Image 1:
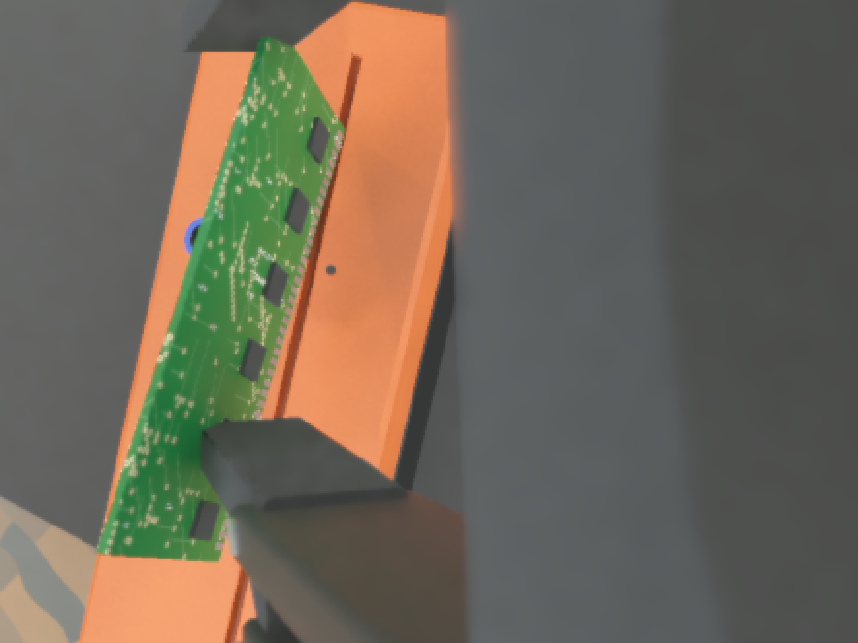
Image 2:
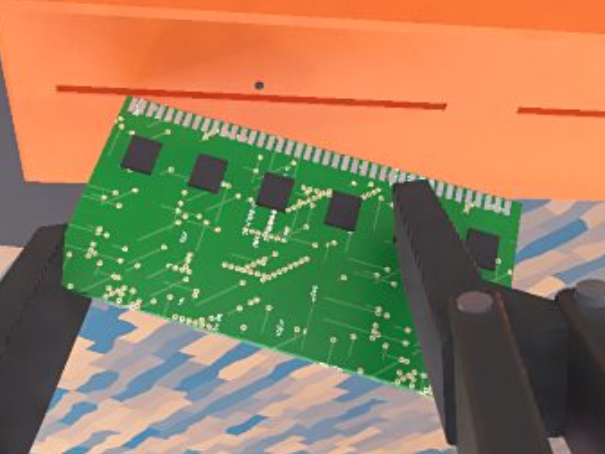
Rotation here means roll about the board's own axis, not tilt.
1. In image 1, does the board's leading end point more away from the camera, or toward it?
away
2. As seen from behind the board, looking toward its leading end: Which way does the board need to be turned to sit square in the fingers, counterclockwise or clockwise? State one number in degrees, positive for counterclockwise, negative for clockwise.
13
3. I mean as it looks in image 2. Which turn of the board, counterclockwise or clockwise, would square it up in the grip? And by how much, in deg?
counterclockwise, 13 degrees
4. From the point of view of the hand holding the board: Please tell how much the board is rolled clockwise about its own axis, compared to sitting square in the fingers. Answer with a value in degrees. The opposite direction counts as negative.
13
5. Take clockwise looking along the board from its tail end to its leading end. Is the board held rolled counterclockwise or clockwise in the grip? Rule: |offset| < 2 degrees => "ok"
clockwise
